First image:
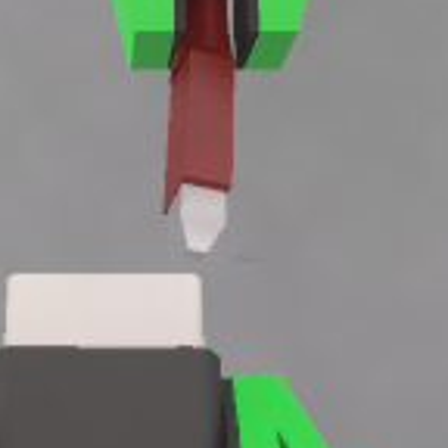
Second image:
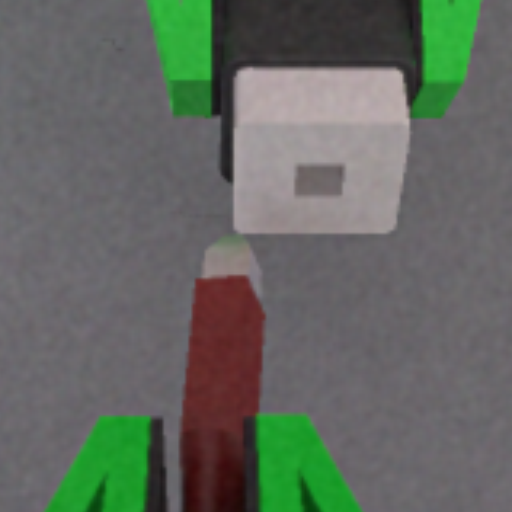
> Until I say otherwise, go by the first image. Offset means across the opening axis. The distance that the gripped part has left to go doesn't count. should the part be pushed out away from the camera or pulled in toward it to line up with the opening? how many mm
pulled in toward the camera, 1.0 mm

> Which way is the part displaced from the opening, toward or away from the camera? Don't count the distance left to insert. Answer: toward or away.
away

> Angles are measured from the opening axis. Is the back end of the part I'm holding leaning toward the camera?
No.

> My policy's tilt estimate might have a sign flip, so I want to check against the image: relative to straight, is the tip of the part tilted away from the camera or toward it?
The tip is tilted toward the camera.

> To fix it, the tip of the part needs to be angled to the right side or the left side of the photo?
It needs to be angled to the right side.

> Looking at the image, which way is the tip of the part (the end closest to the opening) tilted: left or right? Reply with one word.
left

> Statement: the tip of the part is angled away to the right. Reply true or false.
false

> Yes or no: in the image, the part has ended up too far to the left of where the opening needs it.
No

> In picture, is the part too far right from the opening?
Yes

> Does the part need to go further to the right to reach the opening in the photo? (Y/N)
N
